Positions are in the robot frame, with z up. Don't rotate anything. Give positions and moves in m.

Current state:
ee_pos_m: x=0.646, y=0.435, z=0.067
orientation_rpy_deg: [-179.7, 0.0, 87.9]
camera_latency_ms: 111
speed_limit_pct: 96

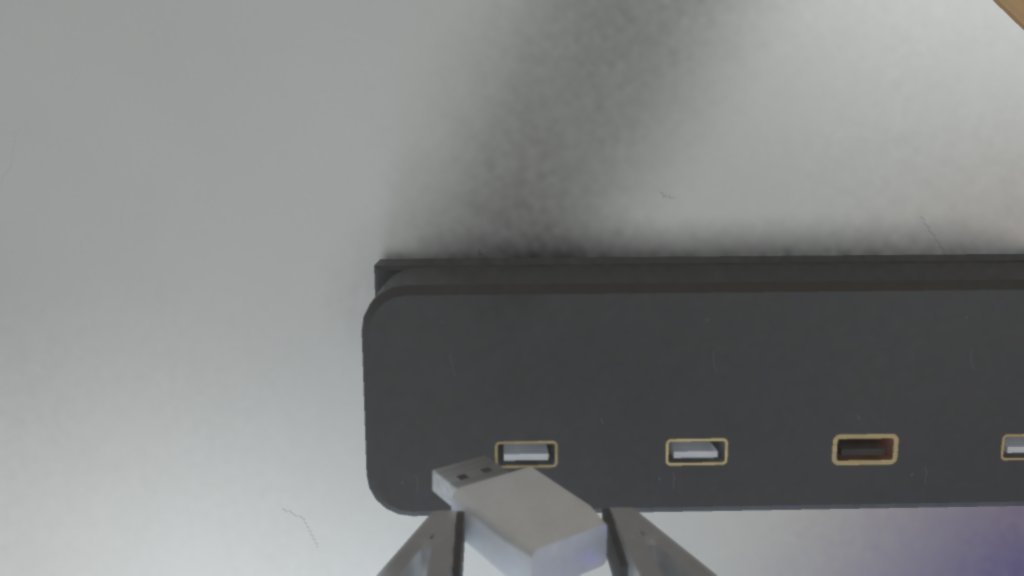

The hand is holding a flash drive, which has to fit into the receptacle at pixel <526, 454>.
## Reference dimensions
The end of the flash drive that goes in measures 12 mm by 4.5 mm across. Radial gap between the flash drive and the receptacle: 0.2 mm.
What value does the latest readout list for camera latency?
111 ms

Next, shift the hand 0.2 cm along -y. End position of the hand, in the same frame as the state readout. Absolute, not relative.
x=0.646, y=0.433, z=0.067
